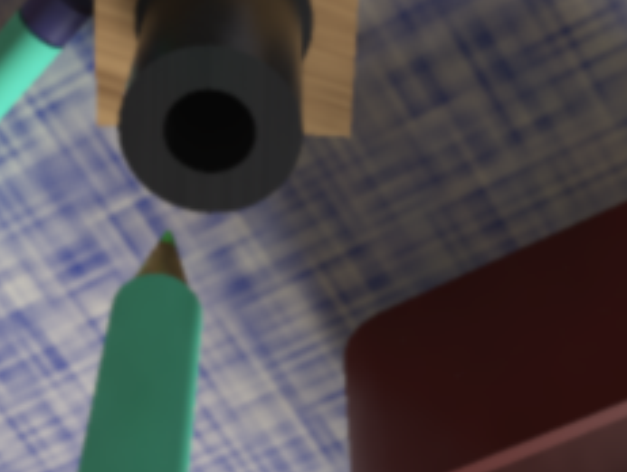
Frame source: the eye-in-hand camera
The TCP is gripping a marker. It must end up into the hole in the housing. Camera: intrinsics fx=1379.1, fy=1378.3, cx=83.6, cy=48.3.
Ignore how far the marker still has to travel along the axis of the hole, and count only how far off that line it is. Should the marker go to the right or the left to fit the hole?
It should go to the right.
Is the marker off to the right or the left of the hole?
It's off to the left.
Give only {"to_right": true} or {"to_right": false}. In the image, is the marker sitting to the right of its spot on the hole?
{"to_right": false}
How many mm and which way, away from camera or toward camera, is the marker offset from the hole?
11.1 mm away from the camera.
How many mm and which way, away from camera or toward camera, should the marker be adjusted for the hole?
11.1 mm toward the camera.
